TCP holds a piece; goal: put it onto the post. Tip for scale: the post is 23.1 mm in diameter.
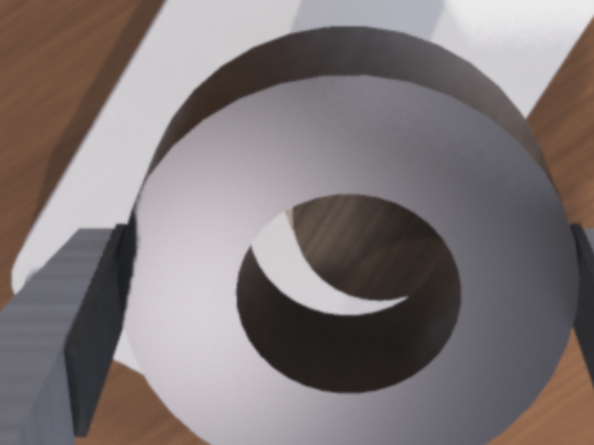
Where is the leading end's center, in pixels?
(348, 226)

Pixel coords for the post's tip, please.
(384, 213)

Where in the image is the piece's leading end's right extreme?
(551, 231)

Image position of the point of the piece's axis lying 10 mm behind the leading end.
(348, 263)

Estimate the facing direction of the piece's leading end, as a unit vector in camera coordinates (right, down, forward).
[-0.01, -0.46, 0.89]

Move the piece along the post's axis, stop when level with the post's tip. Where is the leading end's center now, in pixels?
(341, 214)

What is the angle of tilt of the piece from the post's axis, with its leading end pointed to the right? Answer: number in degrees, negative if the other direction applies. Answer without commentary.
8

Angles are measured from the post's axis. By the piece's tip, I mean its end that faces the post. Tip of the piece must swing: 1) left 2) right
1

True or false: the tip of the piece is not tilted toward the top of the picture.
False

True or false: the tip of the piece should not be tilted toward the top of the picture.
True
